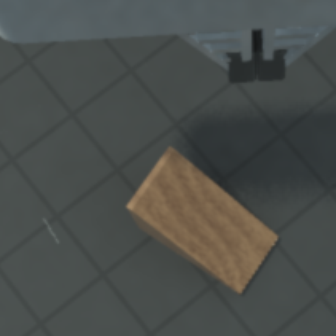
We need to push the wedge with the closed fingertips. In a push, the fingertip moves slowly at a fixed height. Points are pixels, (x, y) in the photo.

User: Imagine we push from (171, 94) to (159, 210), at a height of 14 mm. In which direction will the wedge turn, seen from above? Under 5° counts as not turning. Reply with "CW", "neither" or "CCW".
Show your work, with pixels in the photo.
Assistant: In the photo, it goes mostly down.
The center of mass is at (192, 216).
The push's line passes left of the center of mass.
Pushing down, left of the center of mass, turns it counterclockwise.
Answer: CCW
